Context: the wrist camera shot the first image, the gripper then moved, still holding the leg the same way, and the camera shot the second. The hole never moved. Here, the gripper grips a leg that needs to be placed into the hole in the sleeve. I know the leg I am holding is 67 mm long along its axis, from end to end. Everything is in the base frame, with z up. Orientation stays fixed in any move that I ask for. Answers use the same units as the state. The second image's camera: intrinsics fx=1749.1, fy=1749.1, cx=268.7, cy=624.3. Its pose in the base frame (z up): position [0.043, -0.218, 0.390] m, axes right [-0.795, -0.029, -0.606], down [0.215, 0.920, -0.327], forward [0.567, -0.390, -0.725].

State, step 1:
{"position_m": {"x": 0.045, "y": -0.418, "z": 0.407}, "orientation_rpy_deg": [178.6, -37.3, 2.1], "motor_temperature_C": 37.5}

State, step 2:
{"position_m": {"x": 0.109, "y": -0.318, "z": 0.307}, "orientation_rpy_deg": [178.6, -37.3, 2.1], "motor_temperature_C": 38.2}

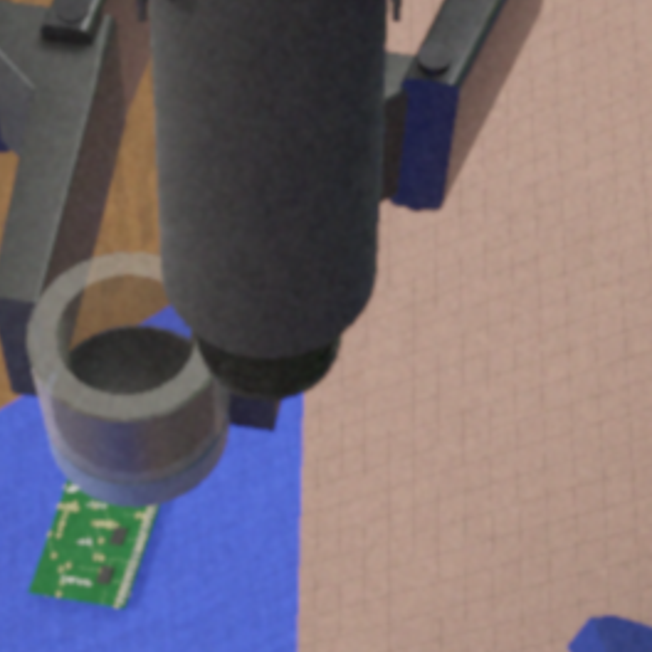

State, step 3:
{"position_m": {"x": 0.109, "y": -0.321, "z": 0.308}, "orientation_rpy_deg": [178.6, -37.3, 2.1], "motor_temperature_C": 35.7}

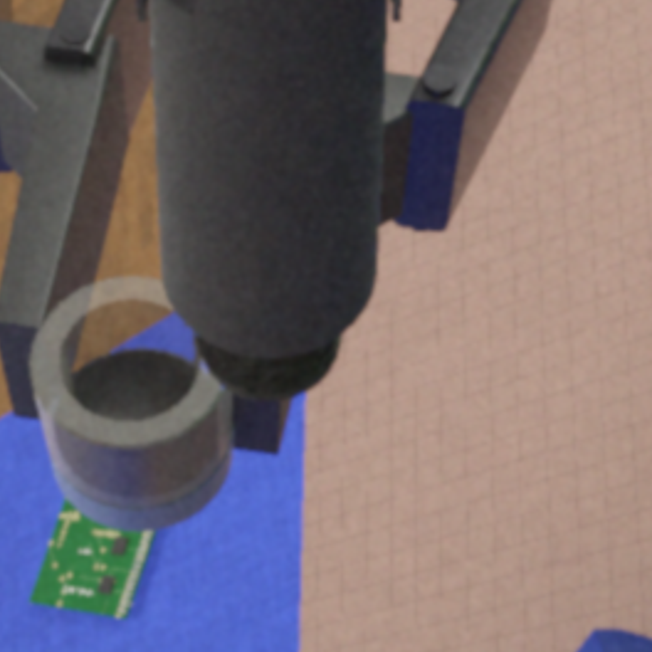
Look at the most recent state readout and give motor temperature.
35.7 C

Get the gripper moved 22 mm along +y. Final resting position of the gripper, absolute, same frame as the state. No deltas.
{"x": 0.109, "y": -0.299, "z": 0.308}
